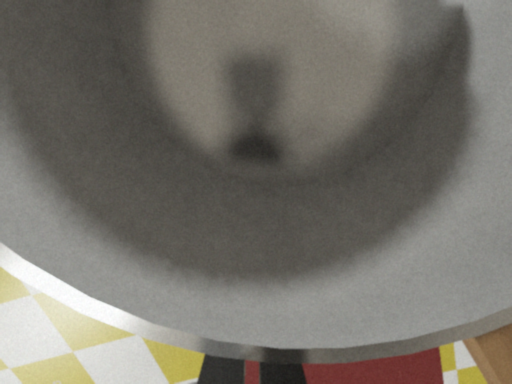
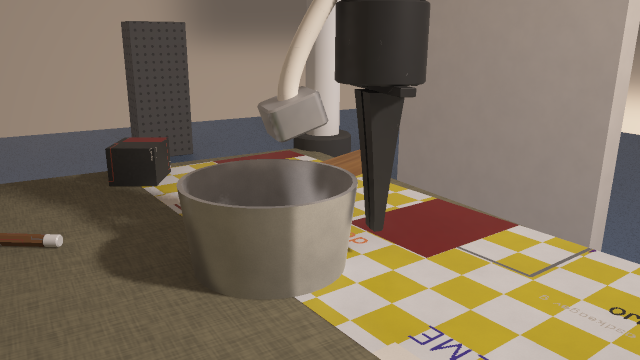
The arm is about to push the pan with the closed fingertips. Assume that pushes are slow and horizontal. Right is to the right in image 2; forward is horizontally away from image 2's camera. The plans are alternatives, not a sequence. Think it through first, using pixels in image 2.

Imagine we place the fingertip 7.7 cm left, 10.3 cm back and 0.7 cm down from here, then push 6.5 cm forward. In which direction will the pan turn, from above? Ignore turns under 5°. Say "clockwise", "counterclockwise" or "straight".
Center of mass: [275, 228]
Path: [260, 302] to [271, 256]
The line of the push goes through the center of mass.
That leaves almost no lever to turn it.
Answer: straight

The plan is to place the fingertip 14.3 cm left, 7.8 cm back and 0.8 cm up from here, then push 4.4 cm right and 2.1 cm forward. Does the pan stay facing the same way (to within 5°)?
Center of mass: [275, 228]
Path: [159, 260] to [235, 247]
Looking along the push, its line passes 3.2 cm right of the center of mass.
Pushing on the right turns it counterclockwise.
Answer: No.

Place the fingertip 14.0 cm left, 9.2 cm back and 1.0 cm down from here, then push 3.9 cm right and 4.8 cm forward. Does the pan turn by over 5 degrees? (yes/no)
Center of mass: [275, 228]
Path: [160, 296] to [236, 263]
Looking along the push, its line passes 0.1 cm right of the center of mass.
That leaves almost no lever to turn it.
Answer: no

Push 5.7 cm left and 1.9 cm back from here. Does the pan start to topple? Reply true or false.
Center of mass: [275, 228]
Path: [374, 228] to [300, 237]
The push is 2.2 cm up, and the edge of the base is 6.0 cm past the center of mass.
Tipping takes table friction over about 2.7, and most tables have less.
Answer: false

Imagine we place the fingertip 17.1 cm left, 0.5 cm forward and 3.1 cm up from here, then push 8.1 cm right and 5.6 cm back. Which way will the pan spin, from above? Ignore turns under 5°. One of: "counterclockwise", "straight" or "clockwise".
Center of mass: [275, 228]
Path: [153, 187] to [249, 211]
Looking along the push, its line passes 4.0 cm right of the center of mass.
Pushing on the right turns it counterclockwise.
Answer: counterclockwise
